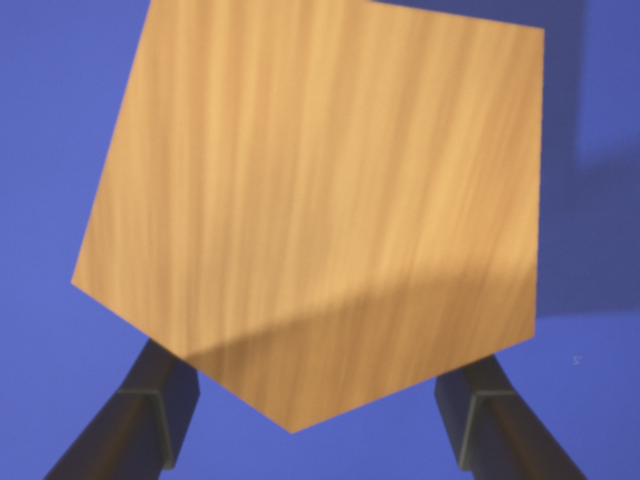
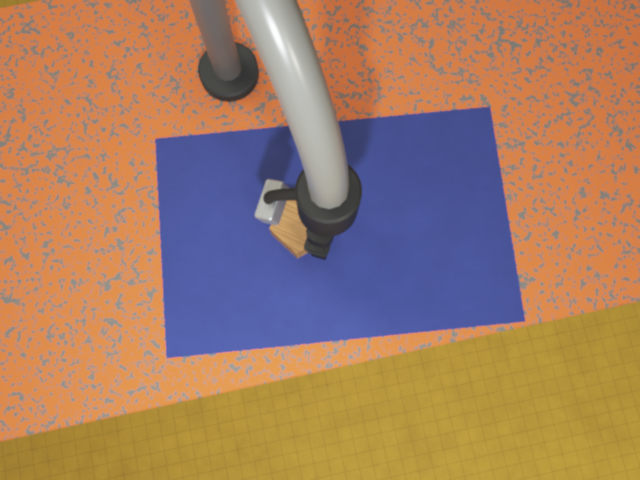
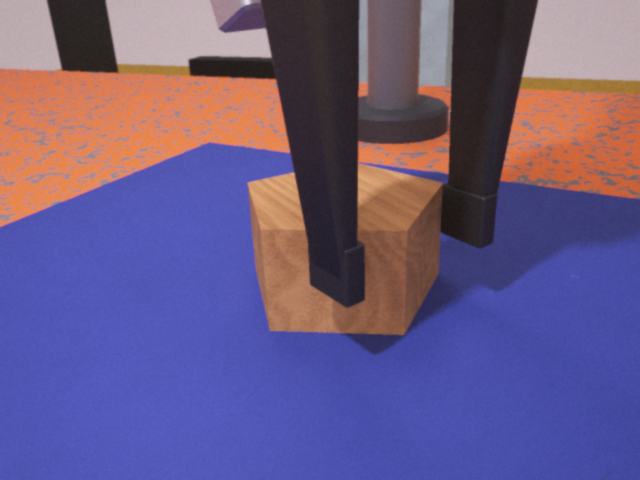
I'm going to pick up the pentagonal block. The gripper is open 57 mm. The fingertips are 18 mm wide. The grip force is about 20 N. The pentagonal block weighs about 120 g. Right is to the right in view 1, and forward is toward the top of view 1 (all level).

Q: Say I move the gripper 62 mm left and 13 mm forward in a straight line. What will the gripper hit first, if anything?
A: The pentagonal block
